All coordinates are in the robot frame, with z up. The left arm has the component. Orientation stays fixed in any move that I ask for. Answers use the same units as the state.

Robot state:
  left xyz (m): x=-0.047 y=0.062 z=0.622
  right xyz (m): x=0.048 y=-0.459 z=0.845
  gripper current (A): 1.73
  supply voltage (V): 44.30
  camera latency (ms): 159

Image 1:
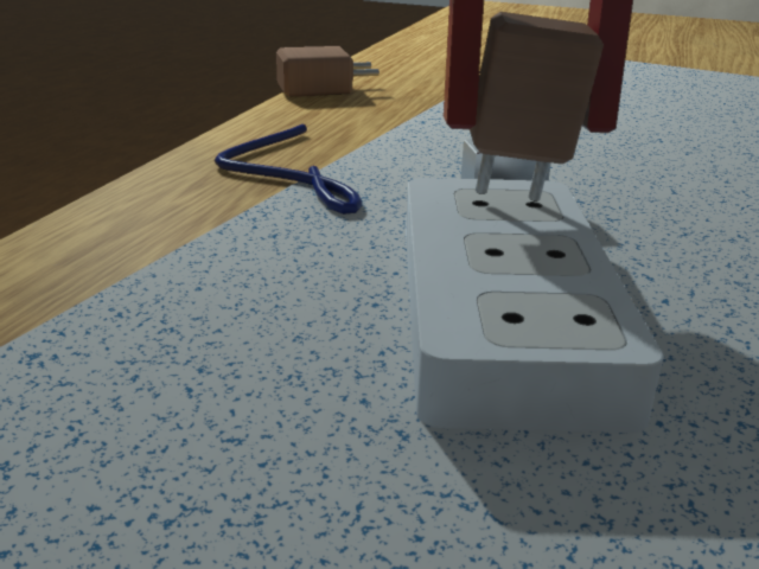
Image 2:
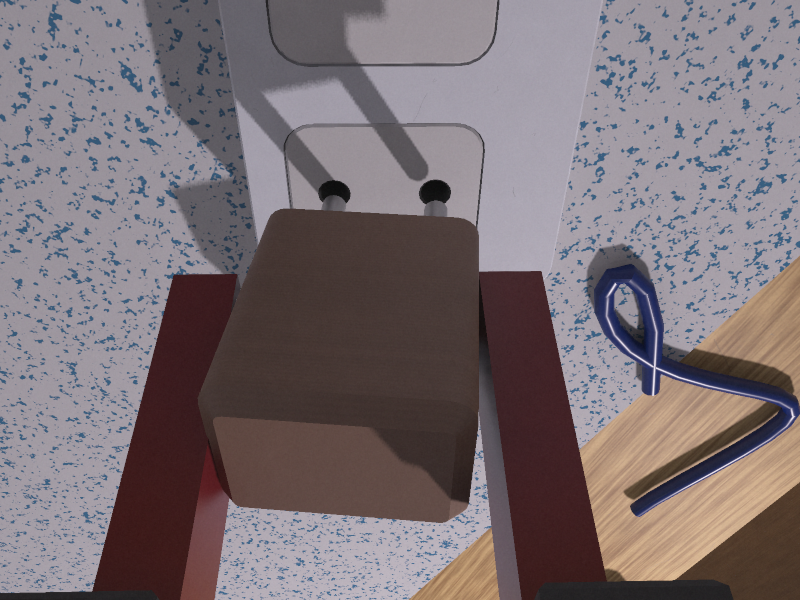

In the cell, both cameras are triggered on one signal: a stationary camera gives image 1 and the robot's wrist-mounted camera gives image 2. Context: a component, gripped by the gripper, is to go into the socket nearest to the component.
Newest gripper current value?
1.73 A
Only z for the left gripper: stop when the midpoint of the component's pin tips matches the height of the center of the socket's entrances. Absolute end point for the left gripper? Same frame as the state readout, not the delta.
x=-0.047 y=0.062 z=0.619
